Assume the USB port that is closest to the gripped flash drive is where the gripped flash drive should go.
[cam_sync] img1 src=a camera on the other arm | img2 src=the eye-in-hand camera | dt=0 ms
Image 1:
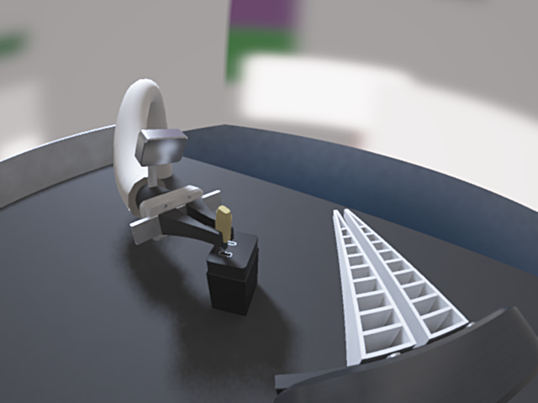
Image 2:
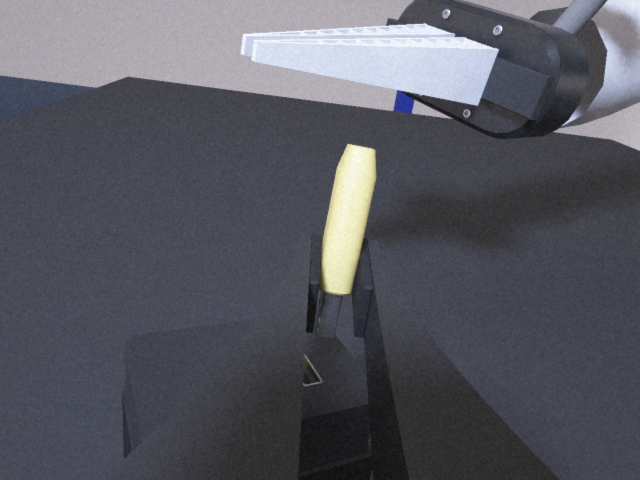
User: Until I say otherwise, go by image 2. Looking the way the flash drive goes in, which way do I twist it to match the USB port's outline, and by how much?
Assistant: Counterclockwise, 26°
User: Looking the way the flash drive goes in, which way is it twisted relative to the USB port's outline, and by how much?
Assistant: Clockwise, 26°
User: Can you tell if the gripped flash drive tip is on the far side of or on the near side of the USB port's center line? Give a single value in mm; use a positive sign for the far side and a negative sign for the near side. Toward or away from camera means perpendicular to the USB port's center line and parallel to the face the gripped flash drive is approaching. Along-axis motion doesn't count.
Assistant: 0.4
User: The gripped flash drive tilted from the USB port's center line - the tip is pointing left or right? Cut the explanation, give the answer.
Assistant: Left
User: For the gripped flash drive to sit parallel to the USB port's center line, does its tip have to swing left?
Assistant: No
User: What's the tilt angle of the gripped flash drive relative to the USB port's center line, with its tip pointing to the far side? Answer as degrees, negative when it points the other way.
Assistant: -11
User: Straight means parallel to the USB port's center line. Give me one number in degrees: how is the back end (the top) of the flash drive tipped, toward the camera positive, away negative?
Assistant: -11°
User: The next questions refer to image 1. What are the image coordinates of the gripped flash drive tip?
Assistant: (222,245)
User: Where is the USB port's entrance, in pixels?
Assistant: (225,254)
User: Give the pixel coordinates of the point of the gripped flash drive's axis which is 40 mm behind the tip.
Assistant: (223,215)
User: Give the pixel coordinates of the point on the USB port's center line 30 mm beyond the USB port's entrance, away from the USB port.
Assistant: (223,230)
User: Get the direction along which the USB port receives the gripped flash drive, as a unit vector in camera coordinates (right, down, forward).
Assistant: [-0.06, 0.89, 0.45]
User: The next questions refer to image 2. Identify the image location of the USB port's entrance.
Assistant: (303,368)
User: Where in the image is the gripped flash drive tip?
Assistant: (323,328)
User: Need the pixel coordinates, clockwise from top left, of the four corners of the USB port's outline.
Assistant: (286,356), (302,353), (321,381), (304,385)
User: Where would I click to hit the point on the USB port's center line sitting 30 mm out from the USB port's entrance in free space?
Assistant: (318,269)
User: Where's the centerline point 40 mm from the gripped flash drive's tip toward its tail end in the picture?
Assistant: (355,175)
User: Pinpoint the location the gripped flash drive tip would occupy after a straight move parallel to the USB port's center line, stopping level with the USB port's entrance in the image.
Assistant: (317,369)
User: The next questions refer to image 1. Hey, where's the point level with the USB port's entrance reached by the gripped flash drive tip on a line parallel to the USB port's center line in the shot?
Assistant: (222,255)
